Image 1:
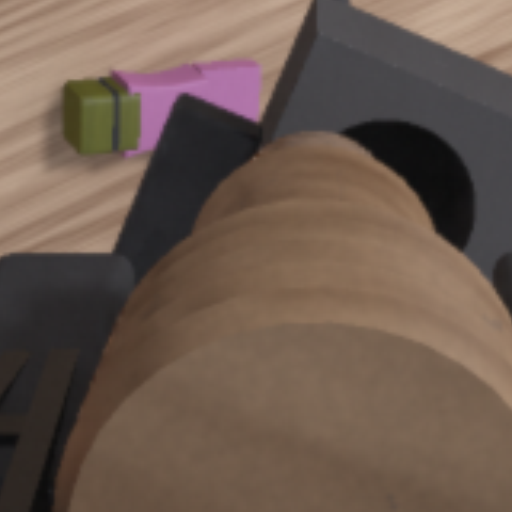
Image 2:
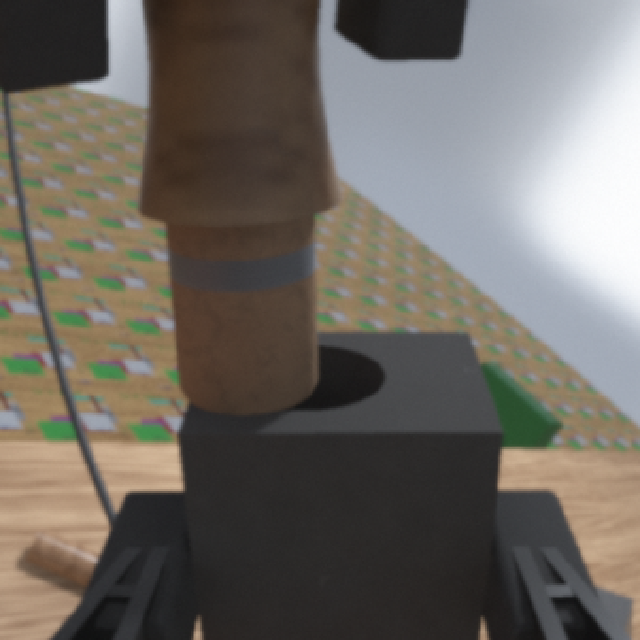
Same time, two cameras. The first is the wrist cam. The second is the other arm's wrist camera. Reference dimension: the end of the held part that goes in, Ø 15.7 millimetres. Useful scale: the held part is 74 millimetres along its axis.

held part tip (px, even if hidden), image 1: [312, 207]
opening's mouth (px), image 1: [385, 208]
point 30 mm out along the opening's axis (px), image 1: [403, 300]
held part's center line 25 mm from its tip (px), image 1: [313, 281]
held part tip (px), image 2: [249, 384]
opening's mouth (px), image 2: [308, 375]
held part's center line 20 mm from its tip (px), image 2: [240, 212]
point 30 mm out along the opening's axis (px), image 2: [302, 115]
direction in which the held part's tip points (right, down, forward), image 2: [0.02, 0.86, 0.51]
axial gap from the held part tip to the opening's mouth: 0.2 mm
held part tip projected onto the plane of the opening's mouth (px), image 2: [249, 386]
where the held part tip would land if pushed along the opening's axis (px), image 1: [312, 207]
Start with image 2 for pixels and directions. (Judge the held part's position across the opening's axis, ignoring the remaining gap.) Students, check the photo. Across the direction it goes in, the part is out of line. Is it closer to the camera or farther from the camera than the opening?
Closer
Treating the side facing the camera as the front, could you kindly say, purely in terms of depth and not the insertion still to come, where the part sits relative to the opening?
In front of it
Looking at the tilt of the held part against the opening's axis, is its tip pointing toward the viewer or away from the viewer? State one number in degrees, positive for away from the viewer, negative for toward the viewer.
0.0
